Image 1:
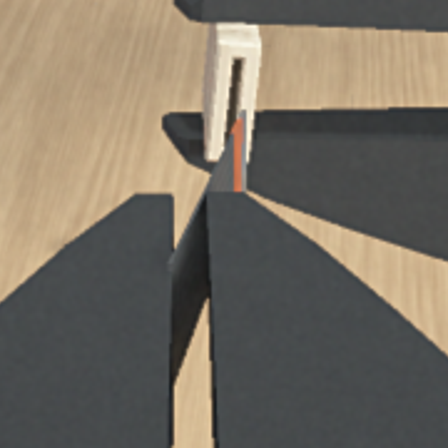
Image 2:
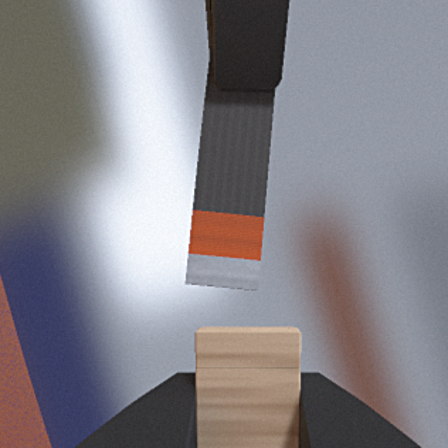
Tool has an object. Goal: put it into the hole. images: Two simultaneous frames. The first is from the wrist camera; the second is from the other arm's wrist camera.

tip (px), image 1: (243,153)
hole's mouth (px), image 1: (233,104)
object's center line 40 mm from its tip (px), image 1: (182,300)
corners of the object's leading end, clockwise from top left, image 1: (241,109), (246,109), (245,197), (241,197)
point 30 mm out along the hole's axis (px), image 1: (246,221)
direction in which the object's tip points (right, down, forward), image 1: [0.17, -0.36, 0.92]
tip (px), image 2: (221,287)
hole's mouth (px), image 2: (248,328)
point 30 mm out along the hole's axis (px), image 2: (248,107)
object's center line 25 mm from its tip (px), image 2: (238,112)
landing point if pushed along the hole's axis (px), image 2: (221,328)
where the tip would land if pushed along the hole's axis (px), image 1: (241,135)
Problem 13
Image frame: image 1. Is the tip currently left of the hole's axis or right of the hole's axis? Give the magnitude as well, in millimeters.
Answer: right, 0.5 mm
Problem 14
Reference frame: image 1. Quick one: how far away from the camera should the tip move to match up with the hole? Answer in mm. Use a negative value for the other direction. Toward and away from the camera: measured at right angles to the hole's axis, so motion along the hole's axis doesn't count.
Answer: -3.7
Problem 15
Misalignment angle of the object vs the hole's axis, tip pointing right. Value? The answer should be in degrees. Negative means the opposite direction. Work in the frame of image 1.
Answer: 8
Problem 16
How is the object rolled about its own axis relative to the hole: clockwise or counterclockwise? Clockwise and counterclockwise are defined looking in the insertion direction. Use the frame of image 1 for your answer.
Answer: counterclockwise
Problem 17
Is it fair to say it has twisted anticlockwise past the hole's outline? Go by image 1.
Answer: Yes
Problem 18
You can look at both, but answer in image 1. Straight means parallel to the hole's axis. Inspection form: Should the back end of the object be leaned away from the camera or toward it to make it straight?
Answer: The back end should be leaned 7° away from the camera.
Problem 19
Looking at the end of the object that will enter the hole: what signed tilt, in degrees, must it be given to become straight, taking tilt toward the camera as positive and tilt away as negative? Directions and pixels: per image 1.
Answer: 7°
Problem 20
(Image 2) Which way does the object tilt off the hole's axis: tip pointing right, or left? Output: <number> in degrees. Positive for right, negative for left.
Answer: -5
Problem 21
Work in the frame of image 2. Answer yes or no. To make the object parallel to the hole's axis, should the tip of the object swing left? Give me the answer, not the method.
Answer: no
